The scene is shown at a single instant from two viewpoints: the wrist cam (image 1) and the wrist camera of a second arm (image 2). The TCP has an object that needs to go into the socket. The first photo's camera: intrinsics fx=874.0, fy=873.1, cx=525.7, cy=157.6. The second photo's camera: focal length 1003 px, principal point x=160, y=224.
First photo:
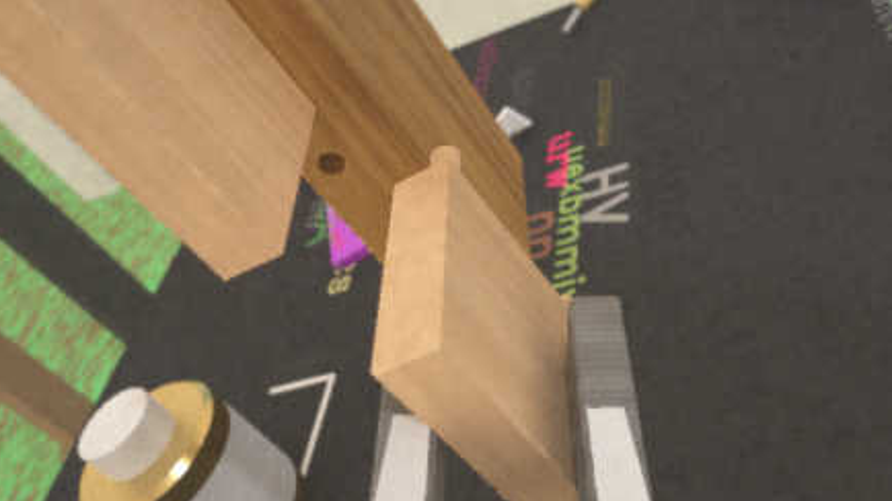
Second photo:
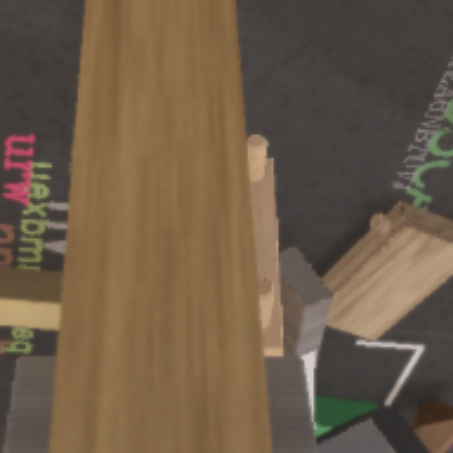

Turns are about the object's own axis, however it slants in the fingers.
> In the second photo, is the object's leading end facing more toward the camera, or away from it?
Toward
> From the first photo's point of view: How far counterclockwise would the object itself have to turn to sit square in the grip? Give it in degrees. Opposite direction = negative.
-30
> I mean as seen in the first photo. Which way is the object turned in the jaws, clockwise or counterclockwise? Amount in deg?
30° counterclockwise
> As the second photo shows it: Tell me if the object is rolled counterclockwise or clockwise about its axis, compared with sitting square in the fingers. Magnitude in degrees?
30° clockwise
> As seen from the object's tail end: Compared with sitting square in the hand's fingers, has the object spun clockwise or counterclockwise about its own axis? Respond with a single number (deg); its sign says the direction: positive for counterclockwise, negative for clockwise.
30
